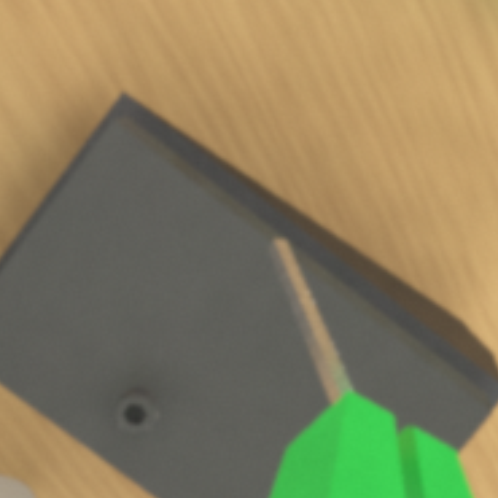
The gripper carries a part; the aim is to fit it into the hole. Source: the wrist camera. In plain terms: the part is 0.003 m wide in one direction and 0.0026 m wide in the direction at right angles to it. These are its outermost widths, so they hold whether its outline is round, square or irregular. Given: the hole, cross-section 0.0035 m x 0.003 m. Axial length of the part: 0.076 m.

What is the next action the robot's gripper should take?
Tilt the part's back end 12° left and 14° up in the image, pivoting on its tip. Twist it 3° clockwise, as seen from its back end. Shift the part 21.1 mm left and 24.8 mm down in the image. Then slide it straight in.
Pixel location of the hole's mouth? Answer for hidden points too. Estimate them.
(134, 414)
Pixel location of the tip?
(278, 247)
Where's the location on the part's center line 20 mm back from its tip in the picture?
(305, 309)
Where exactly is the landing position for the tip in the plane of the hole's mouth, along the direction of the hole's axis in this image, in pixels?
(280, 242)
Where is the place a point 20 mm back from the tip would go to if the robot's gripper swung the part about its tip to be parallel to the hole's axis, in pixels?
(268, 271)
